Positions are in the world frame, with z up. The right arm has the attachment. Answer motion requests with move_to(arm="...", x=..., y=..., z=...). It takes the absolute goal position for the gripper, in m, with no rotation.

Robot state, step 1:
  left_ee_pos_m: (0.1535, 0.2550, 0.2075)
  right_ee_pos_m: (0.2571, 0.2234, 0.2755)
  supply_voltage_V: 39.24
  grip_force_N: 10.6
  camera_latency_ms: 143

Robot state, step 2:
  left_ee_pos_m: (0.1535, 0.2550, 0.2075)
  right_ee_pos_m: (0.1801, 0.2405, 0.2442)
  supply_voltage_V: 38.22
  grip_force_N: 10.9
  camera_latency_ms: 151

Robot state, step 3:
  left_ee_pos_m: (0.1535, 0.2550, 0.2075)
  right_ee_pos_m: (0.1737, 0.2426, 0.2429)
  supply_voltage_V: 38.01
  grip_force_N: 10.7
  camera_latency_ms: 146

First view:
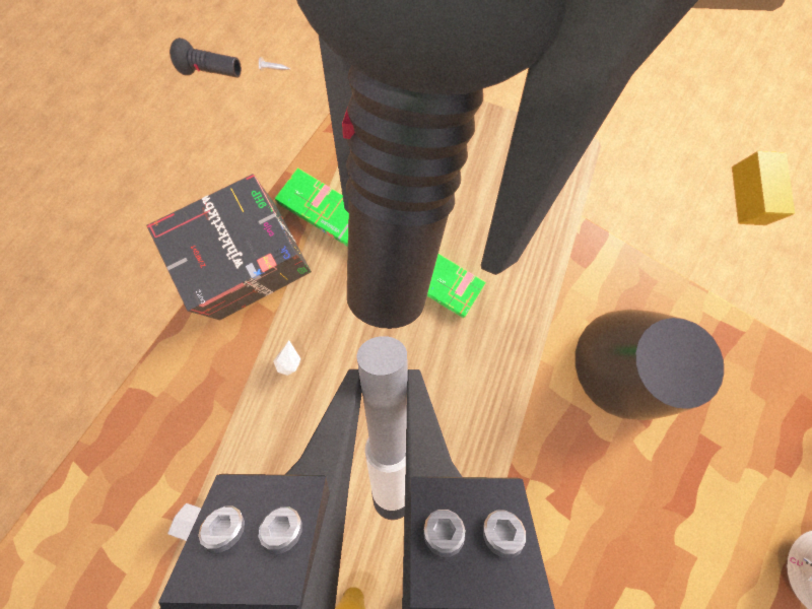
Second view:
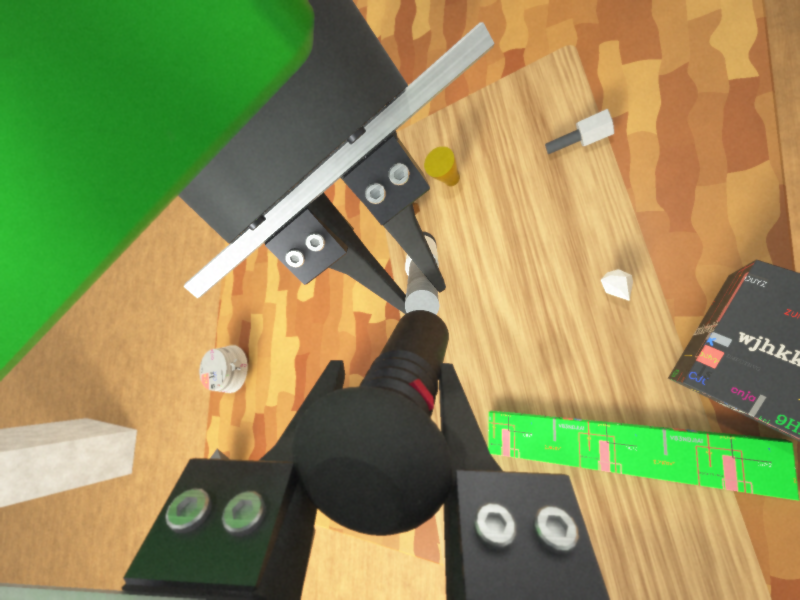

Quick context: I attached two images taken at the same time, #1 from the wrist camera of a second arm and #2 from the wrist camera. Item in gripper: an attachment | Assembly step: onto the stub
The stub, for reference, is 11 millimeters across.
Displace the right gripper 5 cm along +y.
move_to(arm="right", x=0.1737, y=0.2926, z=0.2429)
